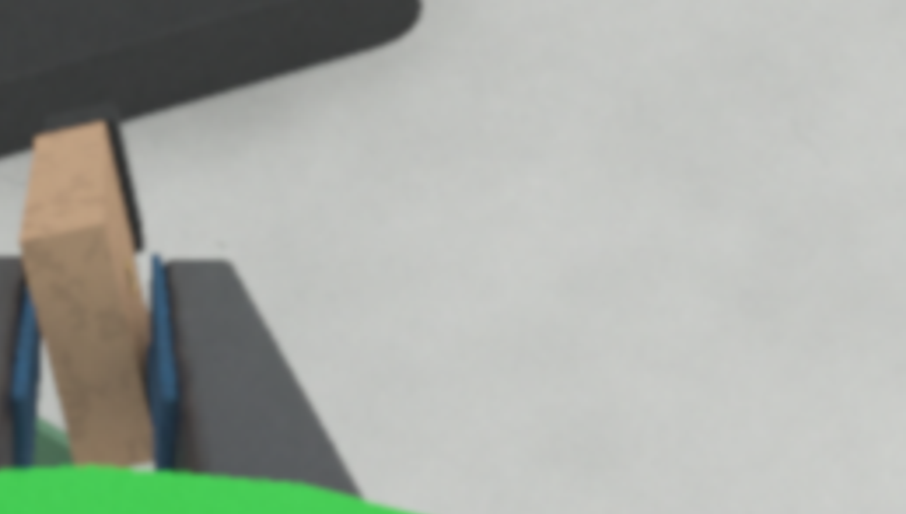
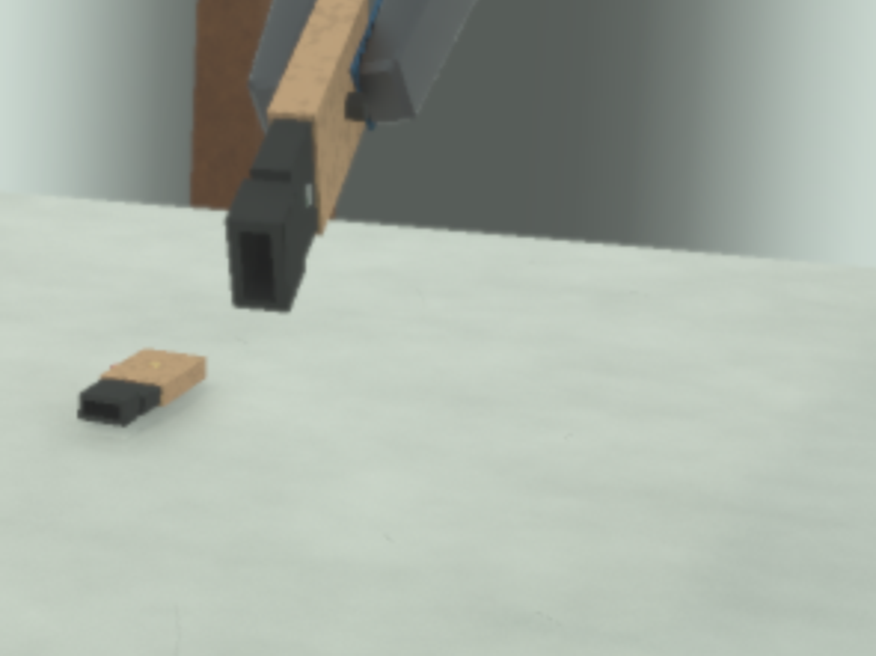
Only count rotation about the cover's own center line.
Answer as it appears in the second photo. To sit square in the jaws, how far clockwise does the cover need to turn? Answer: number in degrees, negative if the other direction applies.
-14
